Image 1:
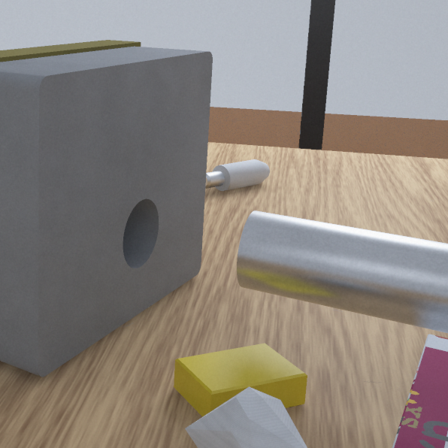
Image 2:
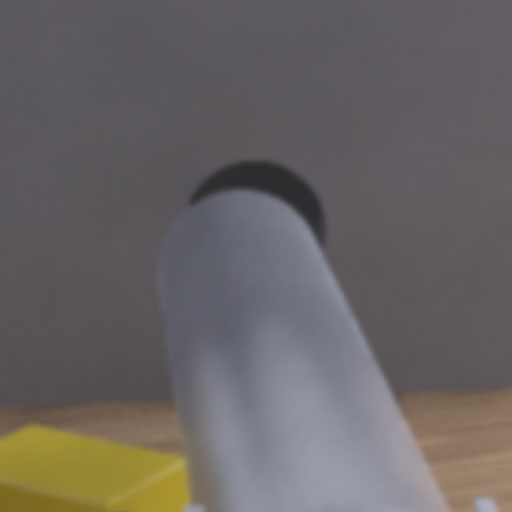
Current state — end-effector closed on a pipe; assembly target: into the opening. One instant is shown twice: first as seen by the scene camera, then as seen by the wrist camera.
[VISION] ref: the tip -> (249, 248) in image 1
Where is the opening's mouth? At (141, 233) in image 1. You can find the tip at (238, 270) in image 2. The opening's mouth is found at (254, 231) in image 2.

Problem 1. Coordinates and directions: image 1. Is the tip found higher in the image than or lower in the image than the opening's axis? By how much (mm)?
Higher, 3.1 mm

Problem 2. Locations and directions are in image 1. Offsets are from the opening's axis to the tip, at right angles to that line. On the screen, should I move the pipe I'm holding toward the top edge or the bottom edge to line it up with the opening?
bottom

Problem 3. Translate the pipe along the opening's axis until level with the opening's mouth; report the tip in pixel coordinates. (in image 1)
(138, 224)

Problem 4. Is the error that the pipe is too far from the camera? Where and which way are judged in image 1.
No

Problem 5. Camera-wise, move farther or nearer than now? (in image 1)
Farther

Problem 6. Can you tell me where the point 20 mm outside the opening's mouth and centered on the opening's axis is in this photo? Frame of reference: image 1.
(191, 245)

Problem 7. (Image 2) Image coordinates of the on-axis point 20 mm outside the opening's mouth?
(254, 259)

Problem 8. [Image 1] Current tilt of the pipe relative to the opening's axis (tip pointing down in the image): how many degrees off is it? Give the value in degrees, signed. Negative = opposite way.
1

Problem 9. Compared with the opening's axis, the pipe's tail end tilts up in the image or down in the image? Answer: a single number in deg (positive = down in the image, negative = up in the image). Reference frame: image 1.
-1

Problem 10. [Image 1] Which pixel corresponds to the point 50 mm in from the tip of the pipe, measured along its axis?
(415, 281)

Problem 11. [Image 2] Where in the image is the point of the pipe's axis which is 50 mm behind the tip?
(270, 373)

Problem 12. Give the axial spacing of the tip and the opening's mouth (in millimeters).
41.8 mm

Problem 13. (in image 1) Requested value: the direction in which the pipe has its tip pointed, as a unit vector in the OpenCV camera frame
[-0.86, -0.14, 0.49]

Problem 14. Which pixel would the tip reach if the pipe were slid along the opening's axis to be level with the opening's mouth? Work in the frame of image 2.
(241, 208)

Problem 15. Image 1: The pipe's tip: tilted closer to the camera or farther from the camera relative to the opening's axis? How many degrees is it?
Closer, 5°

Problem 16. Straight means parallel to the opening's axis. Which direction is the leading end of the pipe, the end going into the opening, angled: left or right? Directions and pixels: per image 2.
left

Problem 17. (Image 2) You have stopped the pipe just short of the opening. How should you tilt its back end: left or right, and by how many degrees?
Left, 5°
